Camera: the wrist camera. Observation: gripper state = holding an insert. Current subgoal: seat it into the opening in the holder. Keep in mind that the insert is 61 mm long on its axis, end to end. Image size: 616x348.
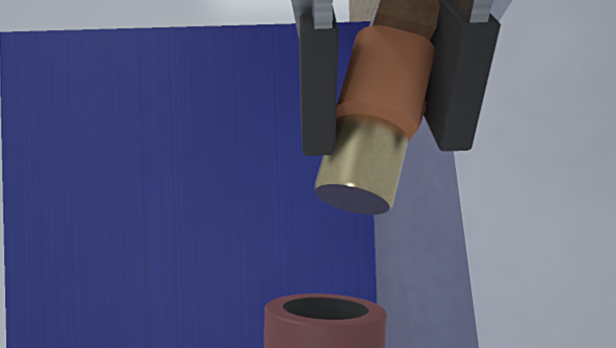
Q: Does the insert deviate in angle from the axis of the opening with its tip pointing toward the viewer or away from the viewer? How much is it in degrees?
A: 22° toward
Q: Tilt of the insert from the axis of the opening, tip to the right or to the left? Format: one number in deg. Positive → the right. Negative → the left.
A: -12
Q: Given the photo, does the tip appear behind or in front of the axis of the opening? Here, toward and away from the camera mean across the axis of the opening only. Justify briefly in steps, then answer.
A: Tip at (351, 200), opening at (325, 307)
Gap along the axis ≈ 25.4 mm
Pushed straight in, it lands at (346, 312)
Its miss has a component of 3.8 px toward the viewer
Scale that way ≈ 1.13 px/mm
Offset = 3.8 / 1.13 = 3.4 mm
Final answer: in front
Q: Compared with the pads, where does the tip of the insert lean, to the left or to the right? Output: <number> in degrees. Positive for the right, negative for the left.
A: -17
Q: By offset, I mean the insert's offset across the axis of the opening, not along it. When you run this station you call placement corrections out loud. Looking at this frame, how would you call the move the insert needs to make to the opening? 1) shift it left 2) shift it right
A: 1
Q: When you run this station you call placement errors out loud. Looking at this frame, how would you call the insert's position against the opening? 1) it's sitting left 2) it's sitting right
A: 2
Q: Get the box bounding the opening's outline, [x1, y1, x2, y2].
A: [282, 297, 368, 319]
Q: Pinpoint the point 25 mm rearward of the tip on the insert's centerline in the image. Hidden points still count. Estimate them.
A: (377, 100)
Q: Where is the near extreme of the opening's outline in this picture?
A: (323, 319)
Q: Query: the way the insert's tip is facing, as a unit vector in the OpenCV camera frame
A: [-0.27, 0.94, -0.22]
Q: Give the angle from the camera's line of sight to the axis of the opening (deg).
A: 75
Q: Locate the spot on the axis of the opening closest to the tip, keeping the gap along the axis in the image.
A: (329, 198)
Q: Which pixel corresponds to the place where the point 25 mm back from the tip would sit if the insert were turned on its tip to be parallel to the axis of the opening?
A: (357, 82)
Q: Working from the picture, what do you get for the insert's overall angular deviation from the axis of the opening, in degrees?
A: 25
